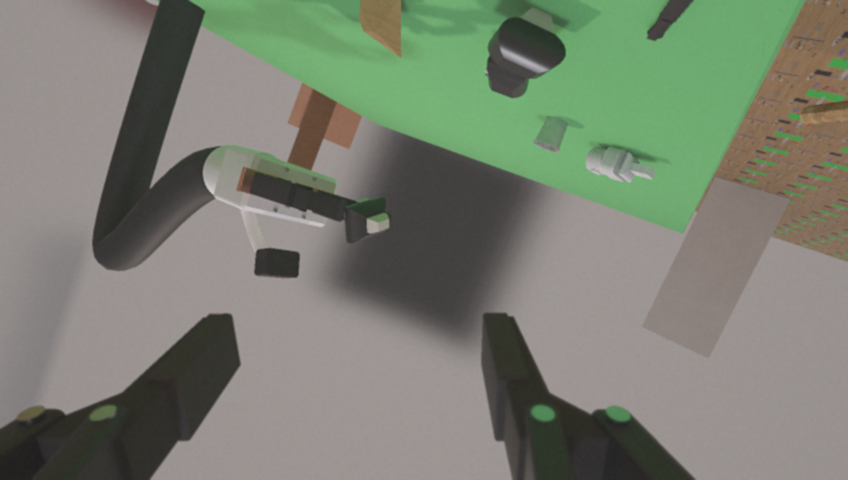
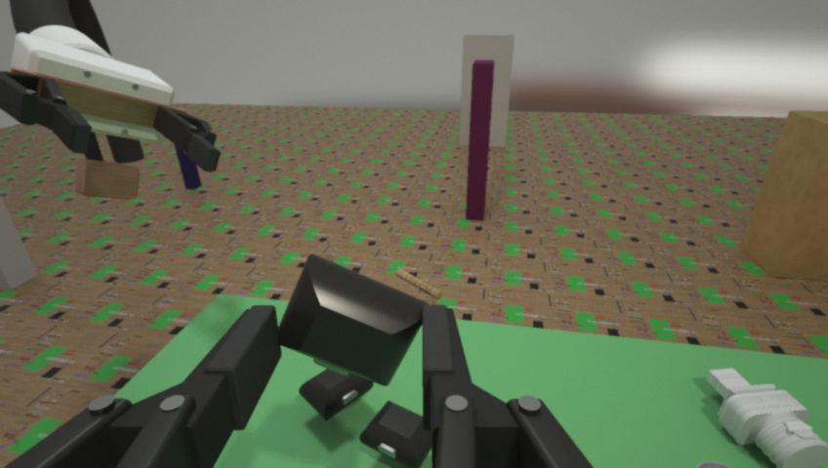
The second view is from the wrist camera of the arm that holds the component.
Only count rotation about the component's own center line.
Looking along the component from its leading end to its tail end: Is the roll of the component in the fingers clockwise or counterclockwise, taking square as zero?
counterclockwise
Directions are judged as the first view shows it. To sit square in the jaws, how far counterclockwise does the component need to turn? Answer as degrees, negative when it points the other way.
-26
